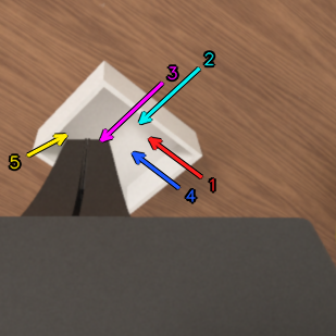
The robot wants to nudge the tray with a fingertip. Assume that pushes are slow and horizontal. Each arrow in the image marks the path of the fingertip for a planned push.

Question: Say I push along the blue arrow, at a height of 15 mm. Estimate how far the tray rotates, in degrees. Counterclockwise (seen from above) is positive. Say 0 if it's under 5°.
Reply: 0
